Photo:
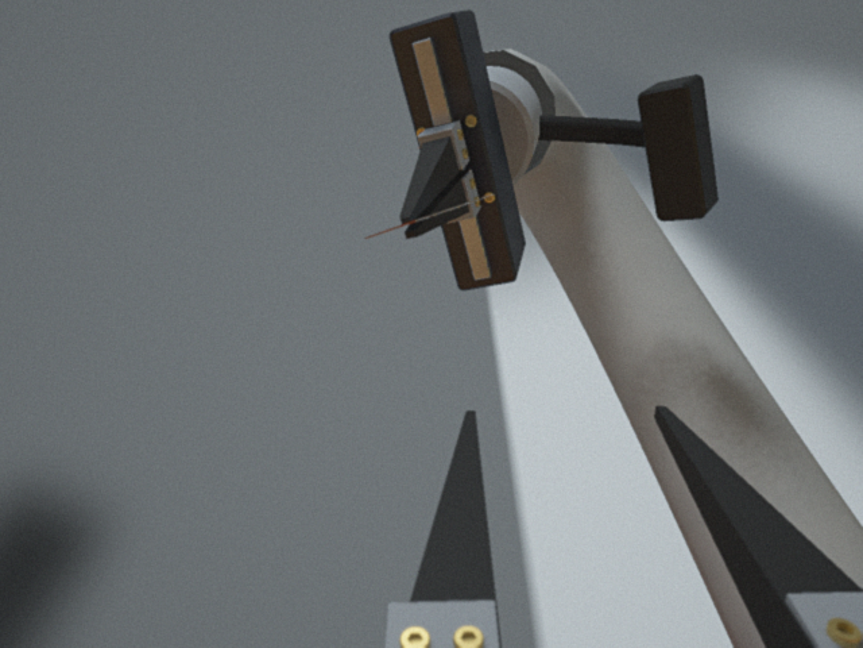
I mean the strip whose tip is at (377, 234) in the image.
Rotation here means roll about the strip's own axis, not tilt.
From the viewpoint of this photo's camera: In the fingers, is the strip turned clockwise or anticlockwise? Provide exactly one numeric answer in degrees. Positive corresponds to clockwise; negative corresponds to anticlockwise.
-13

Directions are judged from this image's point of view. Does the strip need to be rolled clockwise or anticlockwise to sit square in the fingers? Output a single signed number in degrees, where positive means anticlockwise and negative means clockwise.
-13
